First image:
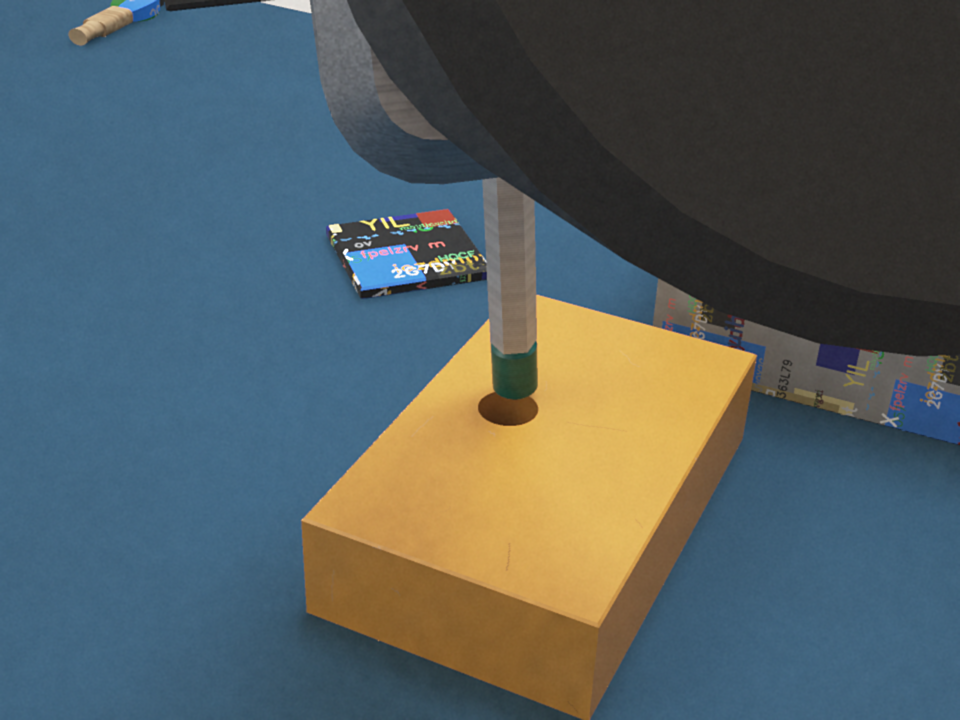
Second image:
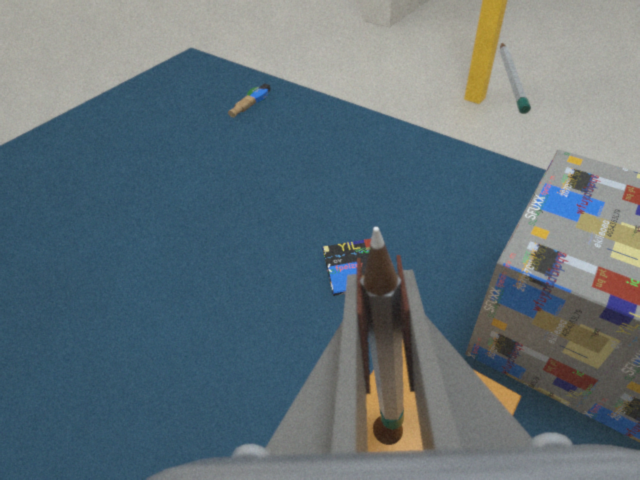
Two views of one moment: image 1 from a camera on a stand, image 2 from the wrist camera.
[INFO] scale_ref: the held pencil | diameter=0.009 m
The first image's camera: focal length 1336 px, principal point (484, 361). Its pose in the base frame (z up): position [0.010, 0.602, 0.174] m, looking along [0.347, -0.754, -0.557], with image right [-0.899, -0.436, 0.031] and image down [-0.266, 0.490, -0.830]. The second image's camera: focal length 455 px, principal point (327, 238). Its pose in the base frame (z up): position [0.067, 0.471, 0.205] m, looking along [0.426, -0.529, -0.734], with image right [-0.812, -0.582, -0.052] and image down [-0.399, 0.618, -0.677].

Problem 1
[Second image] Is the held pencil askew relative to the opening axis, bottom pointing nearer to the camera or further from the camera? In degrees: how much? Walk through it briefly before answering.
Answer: If it were straight, the held pencil would be seen about 22° from end-on
It's seen about 16° from end-on
Its top leans 22 - 16 = 6° nearer to the camera, so its bottom points further from the camera
=> Further, 6°
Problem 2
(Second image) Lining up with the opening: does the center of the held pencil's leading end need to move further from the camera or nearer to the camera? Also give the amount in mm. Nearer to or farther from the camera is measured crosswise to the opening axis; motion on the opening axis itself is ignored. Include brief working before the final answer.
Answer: The second image: bottom at (392, 418), opening at (387, 429)
The first image: bottom at (515, 388), opening at (508, 408)
Let g be the gap along the axis, d the offset away from the second image's camera, and s the offset to the right in the second image
s ≈ 1.2 mm
In the second image it looks 4.3 mm out along the axis: 0.35 g + 0.94 d - 0.01 s = 4.3
In the first image it looks 4.0 mm out along the axis: 0.81 g + 0.58 d = 4.0
Solving: g = 2.3 mm, d = 3.7 mm
=> Nearer, 3.7 mm
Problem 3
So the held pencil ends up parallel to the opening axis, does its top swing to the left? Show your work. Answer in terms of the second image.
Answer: Bottom at (392, 418)
50 mm back along its center line: (388, 369)
If it were straight, that would be at (400, 356)
The difference has a component of 10.8 px to the left
At about 3.28 px/mm, that's 10.8 / 3.28 = 3.3 mm
Its top leans asin(3.3 / 50) = 4° that way, so its bottom points to the right
=> No
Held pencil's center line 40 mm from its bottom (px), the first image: (509, 216)
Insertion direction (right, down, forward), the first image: [-0.03, 0.83, 0.56]
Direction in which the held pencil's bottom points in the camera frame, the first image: [0.04, 0.77, 0.64]
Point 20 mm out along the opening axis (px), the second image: (390, 408)
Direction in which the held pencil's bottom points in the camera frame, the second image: [0.14, 0.61, 0.78]
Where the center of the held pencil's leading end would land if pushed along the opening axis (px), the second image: (392, 420)
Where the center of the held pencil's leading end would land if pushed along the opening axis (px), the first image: (514, 396)
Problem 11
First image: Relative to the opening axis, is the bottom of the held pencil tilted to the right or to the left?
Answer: Right
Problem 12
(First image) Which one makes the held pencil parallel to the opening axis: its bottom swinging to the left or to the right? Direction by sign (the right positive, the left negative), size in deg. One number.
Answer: -4
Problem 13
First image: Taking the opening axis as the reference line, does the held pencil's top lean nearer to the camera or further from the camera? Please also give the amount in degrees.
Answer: Nearer, 6°
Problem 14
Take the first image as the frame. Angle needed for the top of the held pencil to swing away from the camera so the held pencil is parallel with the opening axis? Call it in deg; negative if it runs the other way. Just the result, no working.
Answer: +6
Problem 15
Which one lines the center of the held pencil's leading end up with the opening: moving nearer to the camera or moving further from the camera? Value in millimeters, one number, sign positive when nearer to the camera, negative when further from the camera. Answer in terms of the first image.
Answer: +3.9
